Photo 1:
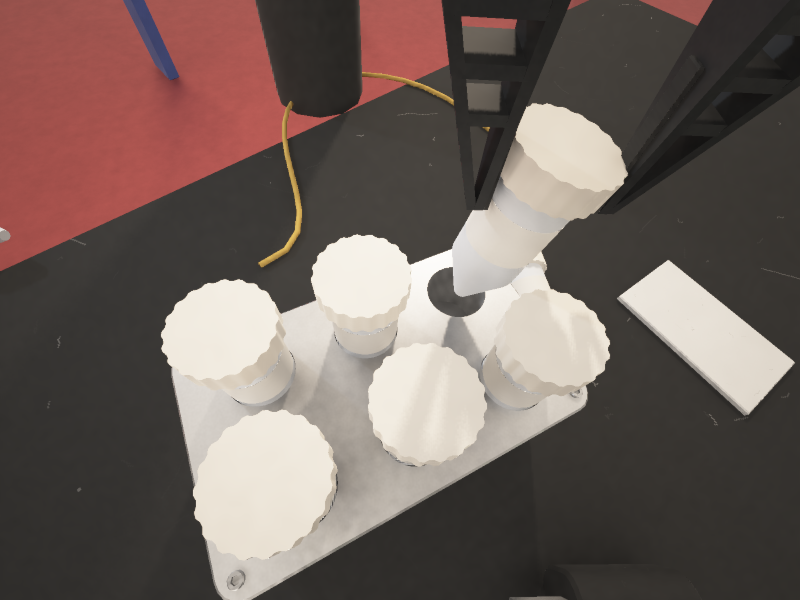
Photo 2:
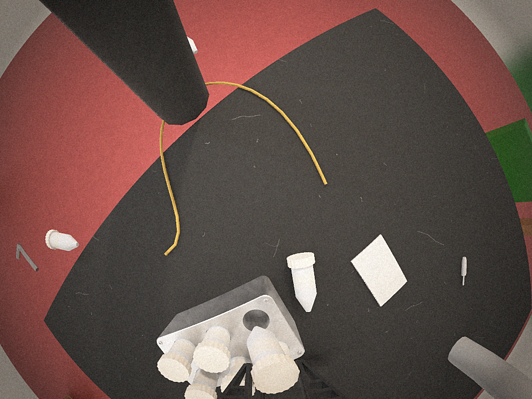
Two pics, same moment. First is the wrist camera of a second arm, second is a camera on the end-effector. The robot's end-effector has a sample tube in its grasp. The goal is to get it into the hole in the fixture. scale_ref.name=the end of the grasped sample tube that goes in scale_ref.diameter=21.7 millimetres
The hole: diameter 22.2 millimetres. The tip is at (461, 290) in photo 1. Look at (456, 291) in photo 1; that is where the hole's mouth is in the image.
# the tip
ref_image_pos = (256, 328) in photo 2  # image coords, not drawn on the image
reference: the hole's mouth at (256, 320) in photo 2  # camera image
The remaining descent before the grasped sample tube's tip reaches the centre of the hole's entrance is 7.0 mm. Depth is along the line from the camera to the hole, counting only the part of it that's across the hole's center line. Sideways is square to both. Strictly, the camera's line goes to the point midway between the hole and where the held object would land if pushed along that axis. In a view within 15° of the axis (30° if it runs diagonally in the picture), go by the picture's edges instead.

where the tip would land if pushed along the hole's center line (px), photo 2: (256, 324)
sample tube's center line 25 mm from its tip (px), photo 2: (263, 345)
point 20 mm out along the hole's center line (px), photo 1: (467, 259)

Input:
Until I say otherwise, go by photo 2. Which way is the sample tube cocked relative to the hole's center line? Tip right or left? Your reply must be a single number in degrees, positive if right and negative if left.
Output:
-10.7
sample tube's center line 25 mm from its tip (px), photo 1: (492, 247)

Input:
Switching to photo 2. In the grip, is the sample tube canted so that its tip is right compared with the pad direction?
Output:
no

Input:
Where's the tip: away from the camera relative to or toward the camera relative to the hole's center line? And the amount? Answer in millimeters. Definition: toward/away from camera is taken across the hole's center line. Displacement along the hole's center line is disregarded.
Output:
4 mm away

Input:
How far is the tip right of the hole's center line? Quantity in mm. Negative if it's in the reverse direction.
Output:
0

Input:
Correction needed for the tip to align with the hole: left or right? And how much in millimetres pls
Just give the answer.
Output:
0 mm
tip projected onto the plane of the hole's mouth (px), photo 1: (457, 299)
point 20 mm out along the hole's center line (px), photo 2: (256, 333)
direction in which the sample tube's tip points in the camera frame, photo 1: [-0.24, 0.47, 0.85]
